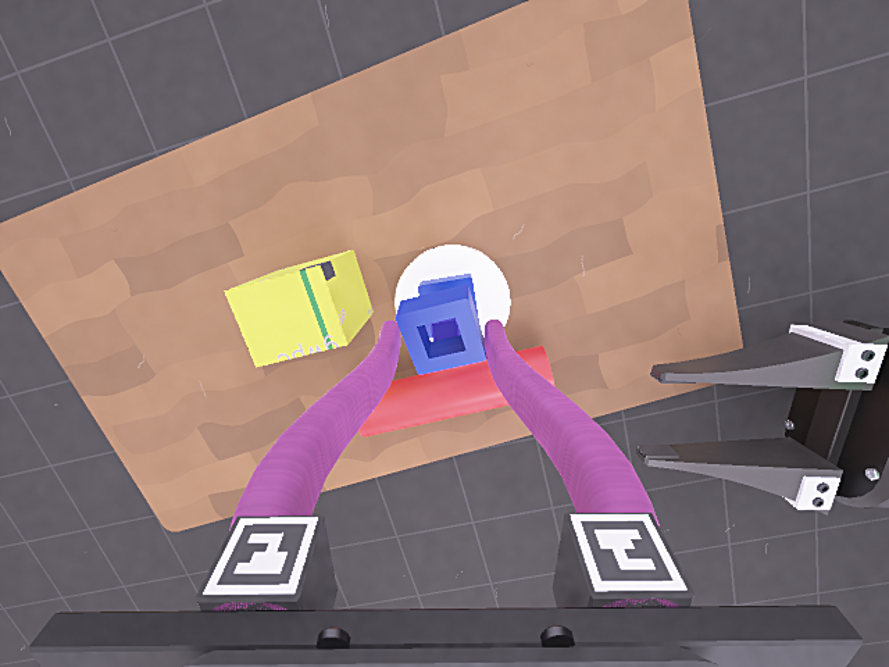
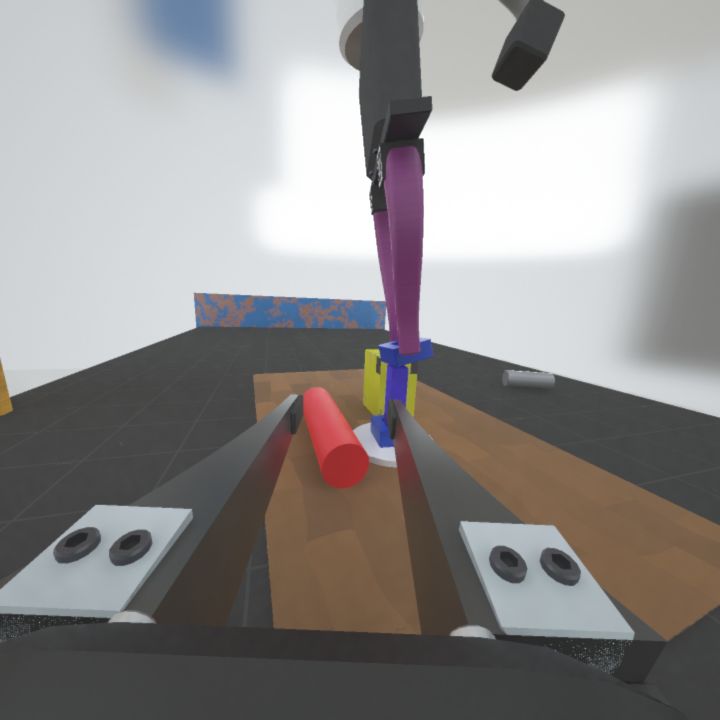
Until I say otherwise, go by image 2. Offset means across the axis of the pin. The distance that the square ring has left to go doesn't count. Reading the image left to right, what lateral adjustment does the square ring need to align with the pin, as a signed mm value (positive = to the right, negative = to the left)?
-6 mm

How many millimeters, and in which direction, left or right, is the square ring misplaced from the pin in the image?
6 mm, right

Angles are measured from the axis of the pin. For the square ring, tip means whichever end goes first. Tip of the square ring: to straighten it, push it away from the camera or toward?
Toward

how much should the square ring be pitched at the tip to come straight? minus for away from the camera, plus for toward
+2.8°

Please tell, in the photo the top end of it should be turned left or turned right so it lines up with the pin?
right

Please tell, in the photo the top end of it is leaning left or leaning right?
left

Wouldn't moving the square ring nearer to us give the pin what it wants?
Yes

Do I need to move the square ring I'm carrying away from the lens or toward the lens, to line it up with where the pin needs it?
I need to move it toward the lens.

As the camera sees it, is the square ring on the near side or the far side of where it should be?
the far side
